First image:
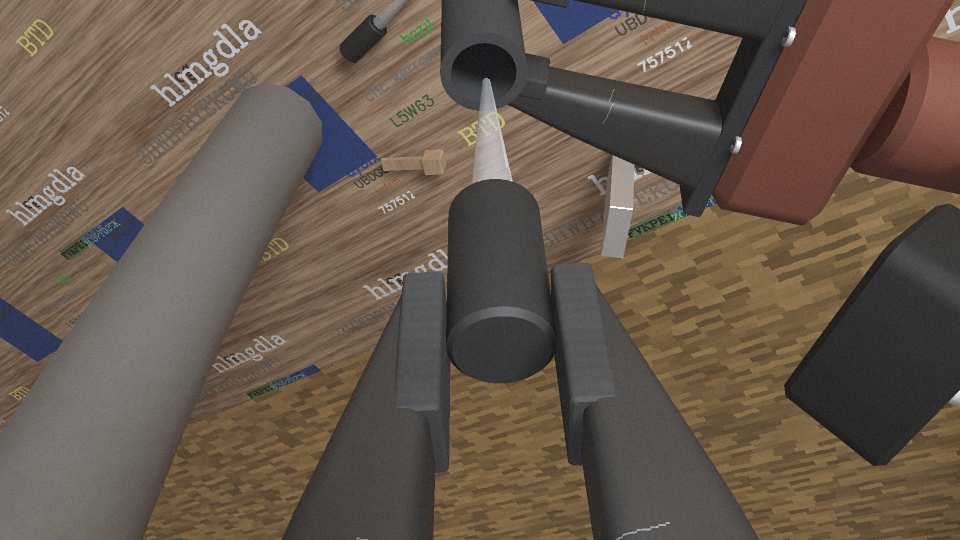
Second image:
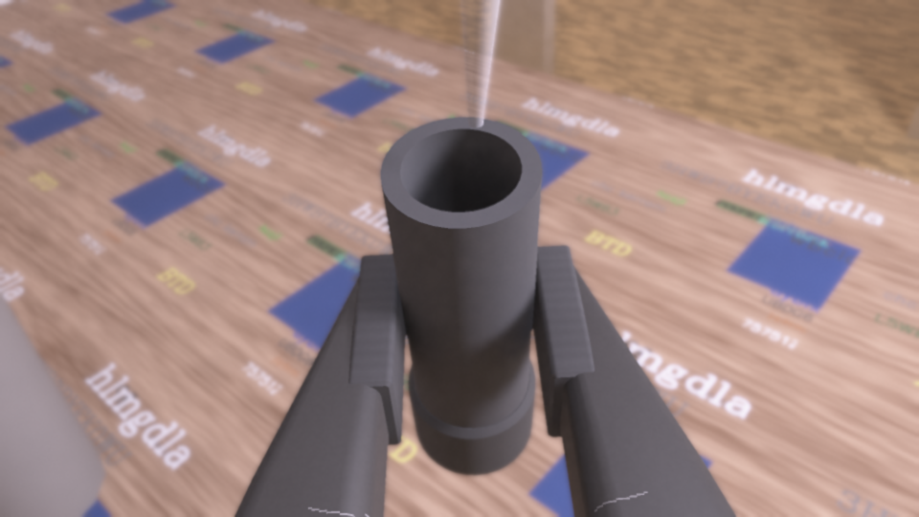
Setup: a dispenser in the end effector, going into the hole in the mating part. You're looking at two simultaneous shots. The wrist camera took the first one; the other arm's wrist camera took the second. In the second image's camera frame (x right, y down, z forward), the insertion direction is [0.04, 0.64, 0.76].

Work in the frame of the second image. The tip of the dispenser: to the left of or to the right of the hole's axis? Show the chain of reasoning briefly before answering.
Tip at x=475, y=123, hole at x=461, y=168
Gap along the axis ≈ 7.6 mm
Pushed straight in, it lands at x=476, y=167
Its miss has a component of 15.8 px right
Scale that way ≈ 7.42 px/mm
Offset = 15.8 / 7.42 = 2.1 mm
Answer: Right
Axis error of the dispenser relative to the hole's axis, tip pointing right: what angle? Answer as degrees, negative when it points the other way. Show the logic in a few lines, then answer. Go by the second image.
Tip at x=475, y=123
10 mm back along its center line: x=478, y=54
If it were straight, that would be at x=473, y=55
The difference has a component of 4.5 px right
At about 8.62 px/mm, that's 4.5 / 8.62 = 0.5 mm
Its rear end leans asin(0.5 / 10) = 3° that way, so its tip points left
Answer: -3
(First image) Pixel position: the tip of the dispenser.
x=486, y=81
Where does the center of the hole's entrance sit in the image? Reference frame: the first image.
x=483, y=73
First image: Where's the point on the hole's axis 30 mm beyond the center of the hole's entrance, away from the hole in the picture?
x=487, y=142
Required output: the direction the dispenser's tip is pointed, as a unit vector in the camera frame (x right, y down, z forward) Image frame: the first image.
[-0.02, -0.66, 0.75]
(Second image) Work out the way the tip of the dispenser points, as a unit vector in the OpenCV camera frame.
[-0.01, 0.66, 0.75]
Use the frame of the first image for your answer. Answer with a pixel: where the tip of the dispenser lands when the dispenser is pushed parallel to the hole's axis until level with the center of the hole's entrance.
x=485, y=65
